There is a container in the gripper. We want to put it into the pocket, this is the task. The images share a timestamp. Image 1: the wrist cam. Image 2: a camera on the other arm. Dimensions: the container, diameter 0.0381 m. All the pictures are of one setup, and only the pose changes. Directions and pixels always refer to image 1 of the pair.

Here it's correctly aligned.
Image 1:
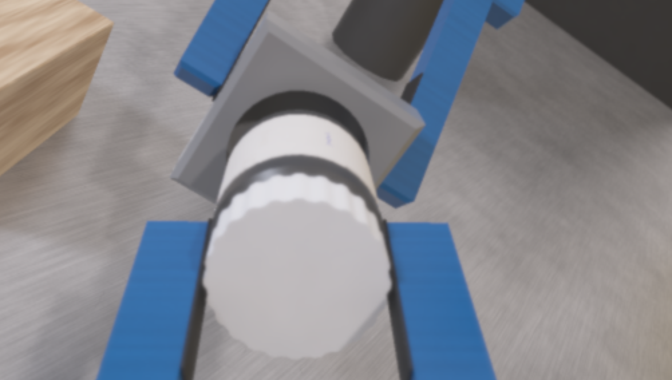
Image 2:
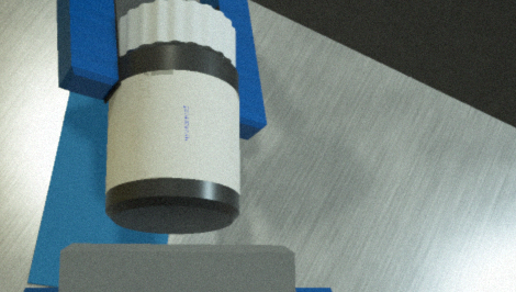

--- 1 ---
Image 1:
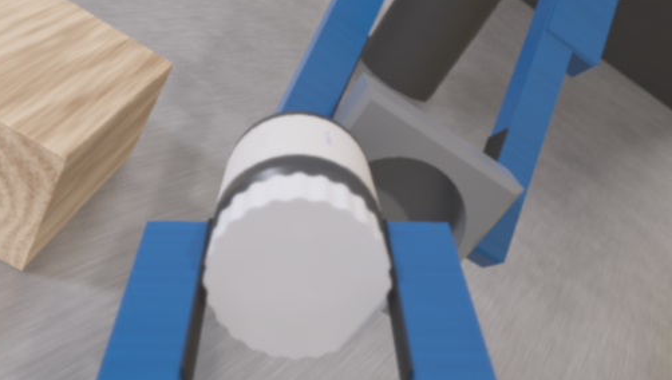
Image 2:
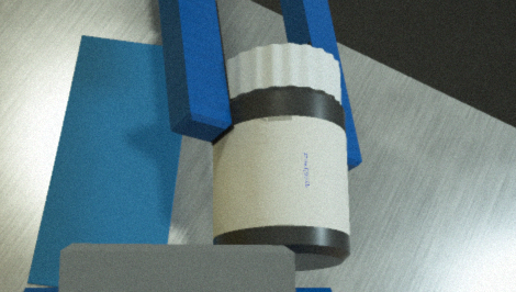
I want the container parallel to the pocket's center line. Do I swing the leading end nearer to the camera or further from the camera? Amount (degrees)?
0.1° nearer
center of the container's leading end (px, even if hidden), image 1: [297, 176]
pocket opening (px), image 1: [392, 226]
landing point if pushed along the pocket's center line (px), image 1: [297, 176]

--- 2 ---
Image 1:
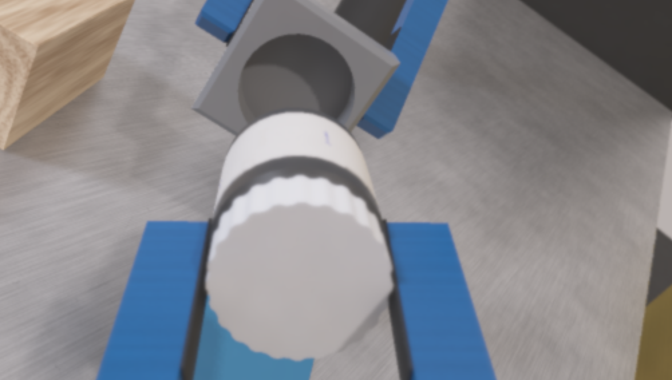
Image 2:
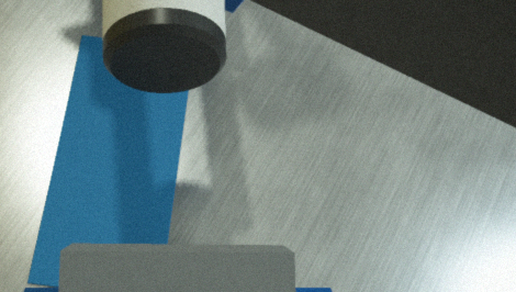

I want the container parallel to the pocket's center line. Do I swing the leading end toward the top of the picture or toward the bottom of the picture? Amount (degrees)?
1.7° down
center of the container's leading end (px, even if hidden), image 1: [294, 173]
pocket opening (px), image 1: [296, 93]
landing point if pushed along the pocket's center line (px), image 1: [295, 111]
